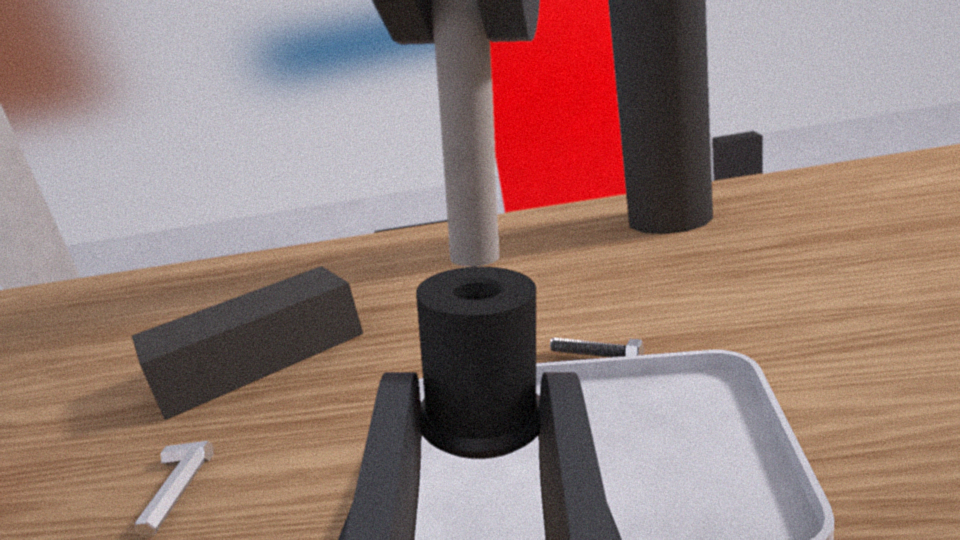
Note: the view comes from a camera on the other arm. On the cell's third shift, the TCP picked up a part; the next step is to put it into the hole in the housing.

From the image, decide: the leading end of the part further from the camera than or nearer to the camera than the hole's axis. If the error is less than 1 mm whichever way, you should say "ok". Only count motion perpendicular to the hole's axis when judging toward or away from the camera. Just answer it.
nearer
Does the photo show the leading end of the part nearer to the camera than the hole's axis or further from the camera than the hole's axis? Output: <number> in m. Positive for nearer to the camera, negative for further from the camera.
+0.013
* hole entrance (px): (476, 288)
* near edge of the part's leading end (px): (475, 266)
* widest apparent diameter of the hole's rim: 48 px
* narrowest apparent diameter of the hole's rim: 19 px
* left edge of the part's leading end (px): (450, 258)
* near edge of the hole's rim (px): (476, 298)
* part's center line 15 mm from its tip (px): (468, 144)
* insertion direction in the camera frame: [0.03, 0.93, 0.37]
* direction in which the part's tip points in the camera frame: [0.05, 0.93, 0.37]
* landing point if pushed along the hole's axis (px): (477, 325)
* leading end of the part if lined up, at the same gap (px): (473, 227)
